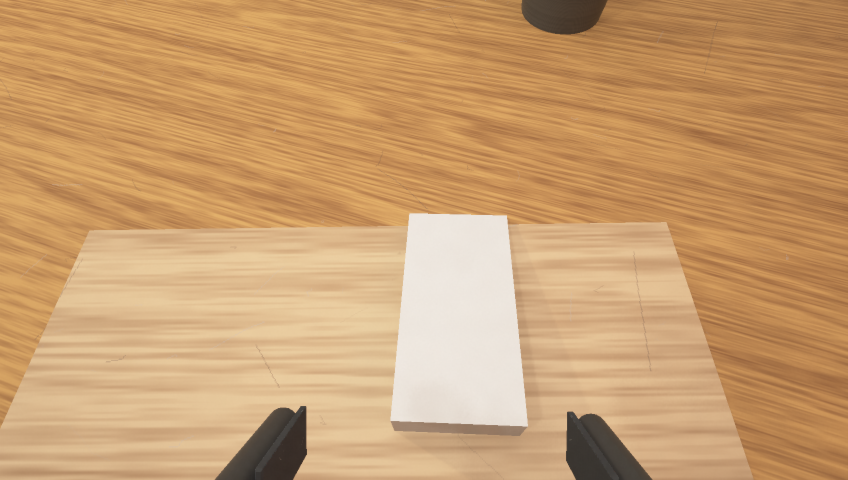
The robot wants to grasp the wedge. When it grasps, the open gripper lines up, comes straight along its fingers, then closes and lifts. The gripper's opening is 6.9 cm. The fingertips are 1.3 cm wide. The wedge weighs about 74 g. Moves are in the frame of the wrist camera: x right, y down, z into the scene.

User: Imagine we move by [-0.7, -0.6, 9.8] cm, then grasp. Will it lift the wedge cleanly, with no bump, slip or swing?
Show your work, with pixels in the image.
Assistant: Open fingertips: [343, 334] and [488, 337]
Their height above the table: 1.0 cm
Way in: a finger hits the wedge at [492, 358].
Answer: No

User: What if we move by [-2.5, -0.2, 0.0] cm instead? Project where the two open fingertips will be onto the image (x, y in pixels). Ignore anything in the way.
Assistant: [212, 421] and [470, 427]

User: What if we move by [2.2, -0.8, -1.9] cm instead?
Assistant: [384, 431] and [693, 438]
